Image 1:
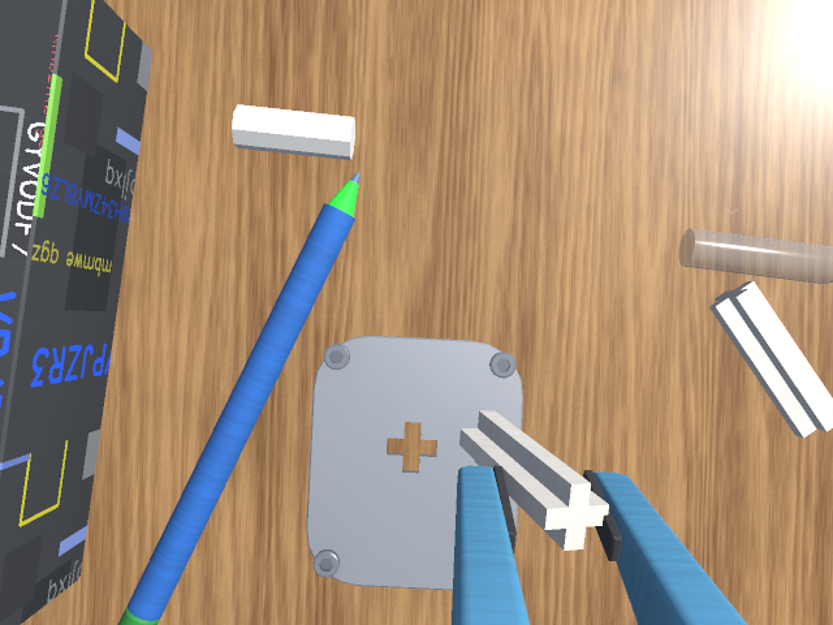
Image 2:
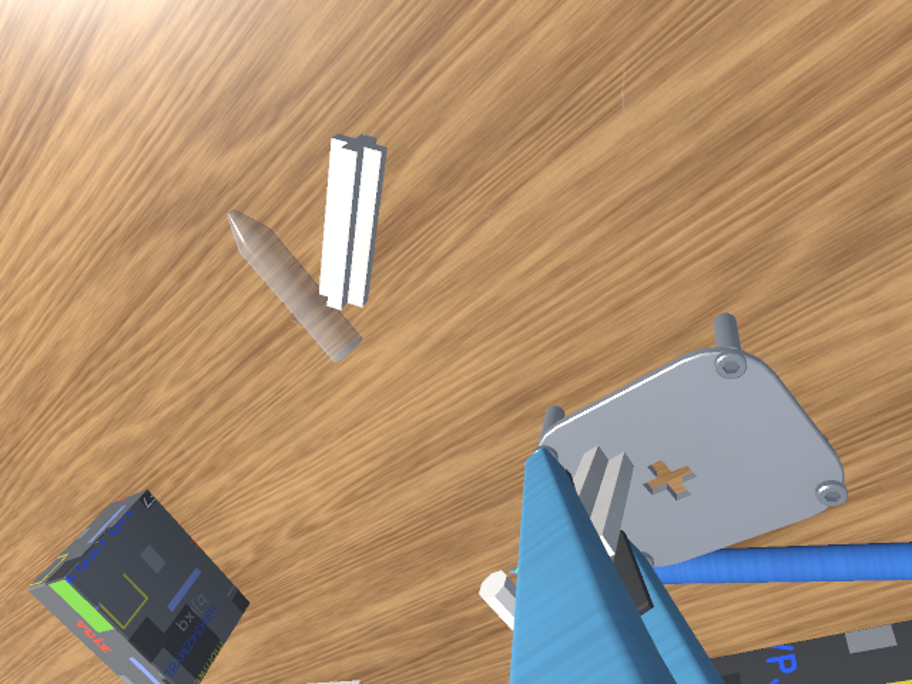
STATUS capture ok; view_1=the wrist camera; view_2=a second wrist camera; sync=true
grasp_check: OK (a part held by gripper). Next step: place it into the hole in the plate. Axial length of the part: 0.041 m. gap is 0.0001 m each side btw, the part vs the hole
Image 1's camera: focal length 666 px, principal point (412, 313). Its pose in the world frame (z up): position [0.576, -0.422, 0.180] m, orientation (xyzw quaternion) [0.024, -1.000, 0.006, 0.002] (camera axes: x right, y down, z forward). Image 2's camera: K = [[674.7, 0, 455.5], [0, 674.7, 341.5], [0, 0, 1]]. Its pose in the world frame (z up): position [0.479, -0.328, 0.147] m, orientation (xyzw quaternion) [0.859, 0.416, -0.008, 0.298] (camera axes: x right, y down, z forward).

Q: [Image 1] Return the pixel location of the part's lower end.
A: (484, 436)
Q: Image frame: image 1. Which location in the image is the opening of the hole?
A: (411, 447)
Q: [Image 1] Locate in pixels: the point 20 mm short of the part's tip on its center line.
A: (523, 469)
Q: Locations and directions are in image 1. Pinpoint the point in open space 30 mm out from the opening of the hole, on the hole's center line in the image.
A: (412, 476)
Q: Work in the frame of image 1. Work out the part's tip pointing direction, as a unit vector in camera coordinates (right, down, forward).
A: [-0.29, -0.16, 0.94]
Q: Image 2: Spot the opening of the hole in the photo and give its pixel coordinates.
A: (669, 480)
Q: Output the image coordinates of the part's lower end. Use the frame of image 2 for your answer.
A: (606, 471)
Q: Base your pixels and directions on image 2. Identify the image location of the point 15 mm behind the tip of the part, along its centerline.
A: (598, 498)
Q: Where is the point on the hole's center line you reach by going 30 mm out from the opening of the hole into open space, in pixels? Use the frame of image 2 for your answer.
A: (668, 580)
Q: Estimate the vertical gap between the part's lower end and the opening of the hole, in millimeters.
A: 10.2 mm
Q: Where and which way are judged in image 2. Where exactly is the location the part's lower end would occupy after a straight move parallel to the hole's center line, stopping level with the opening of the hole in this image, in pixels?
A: (609, 442)
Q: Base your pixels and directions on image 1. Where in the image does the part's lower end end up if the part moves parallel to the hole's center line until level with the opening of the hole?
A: (479, 428)
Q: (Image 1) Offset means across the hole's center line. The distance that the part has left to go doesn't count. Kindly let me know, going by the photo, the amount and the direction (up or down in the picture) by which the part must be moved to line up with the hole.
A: Down, 4.5 mm
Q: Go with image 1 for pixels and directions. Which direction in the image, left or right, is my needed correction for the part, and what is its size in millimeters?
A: Left, 16.6 mm
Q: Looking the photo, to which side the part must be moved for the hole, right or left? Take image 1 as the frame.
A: Left
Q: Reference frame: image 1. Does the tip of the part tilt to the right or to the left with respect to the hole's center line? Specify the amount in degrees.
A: Left, 16°
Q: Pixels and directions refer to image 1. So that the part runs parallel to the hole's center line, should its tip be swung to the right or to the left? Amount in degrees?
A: Right, 16°
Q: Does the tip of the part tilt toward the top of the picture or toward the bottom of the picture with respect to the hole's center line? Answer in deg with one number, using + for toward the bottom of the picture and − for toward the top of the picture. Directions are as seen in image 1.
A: -10
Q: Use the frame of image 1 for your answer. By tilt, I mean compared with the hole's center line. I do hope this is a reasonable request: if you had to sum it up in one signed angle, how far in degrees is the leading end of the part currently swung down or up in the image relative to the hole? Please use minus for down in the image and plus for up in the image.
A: +10°
